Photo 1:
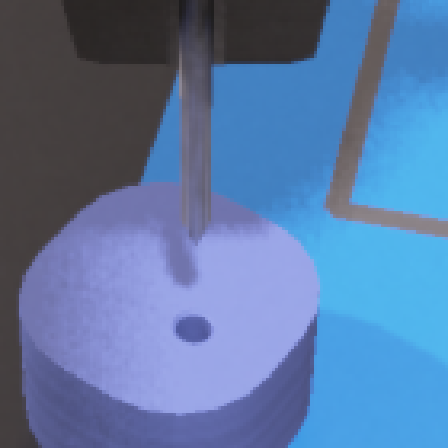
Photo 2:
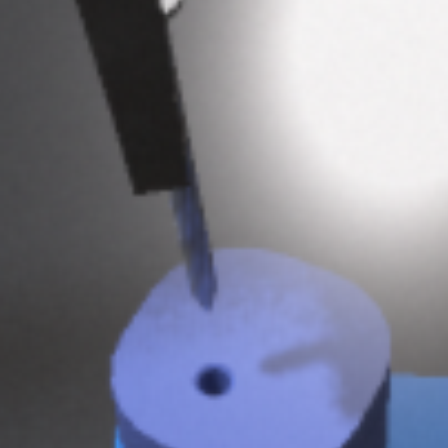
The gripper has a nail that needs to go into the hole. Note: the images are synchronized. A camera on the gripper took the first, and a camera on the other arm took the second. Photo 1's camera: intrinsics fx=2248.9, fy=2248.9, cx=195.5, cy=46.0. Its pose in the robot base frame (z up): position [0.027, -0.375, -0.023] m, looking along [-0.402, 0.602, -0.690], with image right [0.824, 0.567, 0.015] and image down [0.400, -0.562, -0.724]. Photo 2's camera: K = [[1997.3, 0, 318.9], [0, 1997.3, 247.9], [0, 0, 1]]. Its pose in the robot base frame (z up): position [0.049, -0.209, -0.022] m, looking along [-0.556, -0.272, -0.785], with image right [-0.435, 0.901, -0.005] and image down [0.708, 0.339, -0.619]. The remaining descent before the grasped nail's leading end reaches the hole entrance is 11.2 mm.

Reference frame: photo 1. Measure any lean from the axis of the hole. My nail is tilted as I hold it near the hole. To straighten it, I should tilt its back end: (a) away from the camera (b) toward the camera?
a

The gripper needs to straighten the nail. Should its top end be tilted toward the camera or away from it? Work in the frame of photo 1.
away

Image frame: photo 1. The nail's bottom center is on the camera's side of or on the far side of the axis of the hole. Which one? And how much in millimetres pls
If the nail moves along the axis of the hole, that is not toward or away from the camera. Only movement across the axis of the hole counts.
0 mm
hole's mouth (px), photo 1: [194, 326]
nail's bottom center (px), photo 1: [196, 244]
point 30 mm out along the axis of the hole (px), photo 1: [199, 91]
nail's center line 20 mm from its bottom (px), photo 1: [196, 94]
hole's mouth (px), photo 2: [214, 380]
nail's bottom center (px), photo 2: [208, 312]
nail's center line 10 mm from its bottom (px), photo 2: [195, 244]
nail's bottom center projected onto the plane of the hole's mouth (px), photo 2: [214, 380]
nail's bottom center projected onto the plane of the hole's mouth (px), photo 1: [194, 326]
